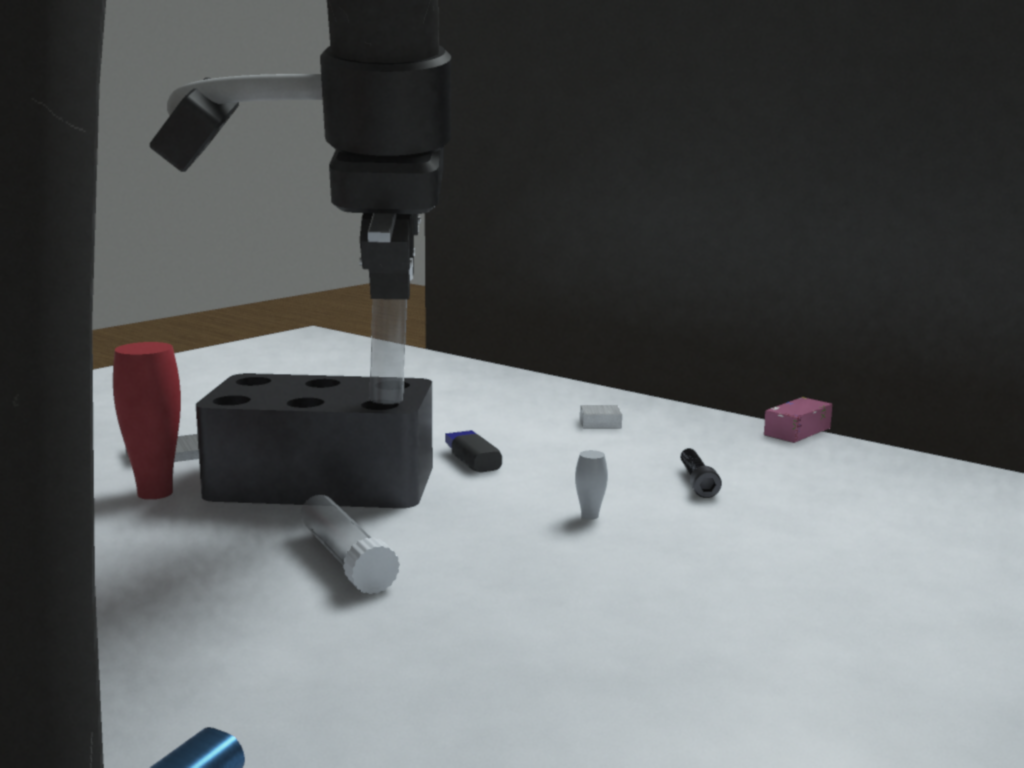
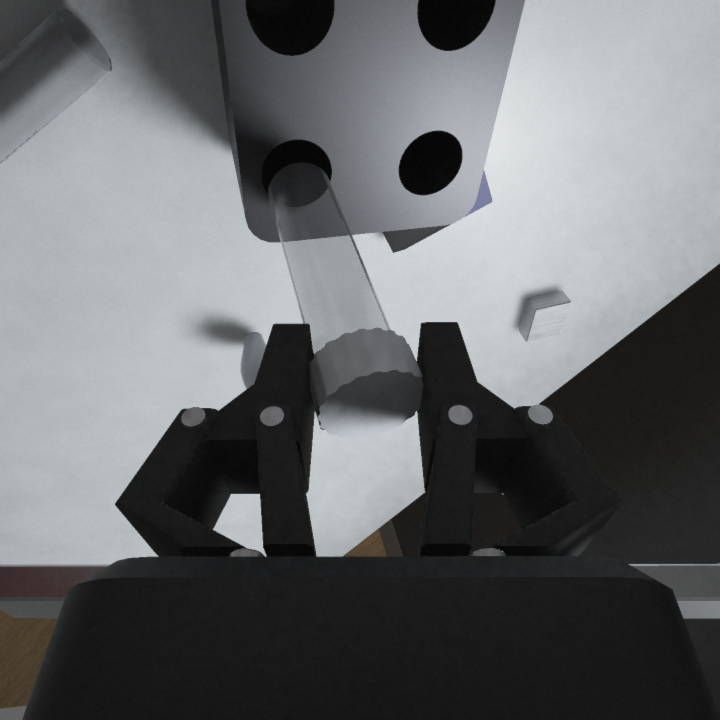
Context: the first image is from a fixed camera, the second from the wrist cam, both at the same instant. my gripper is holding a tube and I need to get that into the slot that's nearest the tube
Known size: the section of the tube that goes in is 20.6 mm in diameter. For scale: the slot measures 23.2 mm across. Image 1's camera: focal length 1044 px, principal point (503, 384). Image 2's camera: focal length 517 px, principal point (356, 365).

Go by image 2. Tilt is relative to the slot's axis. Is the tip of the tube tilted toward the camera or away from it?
toward
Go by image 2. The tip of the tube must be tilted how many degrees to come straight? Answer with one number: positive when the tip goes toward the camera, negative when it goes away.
-3°
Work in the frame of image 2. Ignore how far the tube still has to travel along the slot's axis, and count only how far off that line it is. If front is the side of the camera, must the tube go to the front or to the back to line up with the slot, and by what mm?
To the front, 3.7 mm.
